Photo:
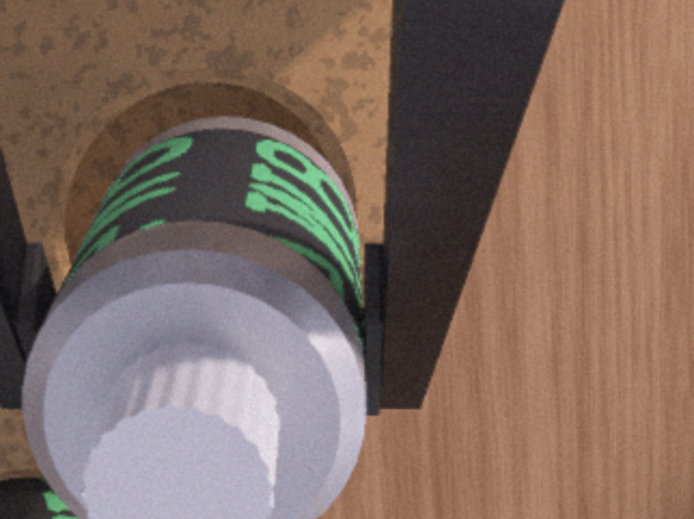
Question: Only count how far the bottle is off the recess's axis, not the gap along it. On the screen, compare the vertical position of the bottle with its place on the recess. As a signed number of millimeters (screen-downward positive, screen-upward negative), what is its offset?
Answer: -2 mm

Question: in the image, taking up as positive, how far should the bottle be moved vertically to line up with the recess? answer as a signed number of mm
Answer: -2 mm

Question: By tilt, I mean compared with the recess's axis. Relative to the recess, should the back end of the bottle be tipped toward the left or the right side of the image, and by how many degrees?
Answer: Toward the right side, 18 degrees

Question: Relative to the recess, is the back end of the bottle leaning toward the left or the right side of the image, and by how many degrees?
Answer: Toward the left side, 18 degrees
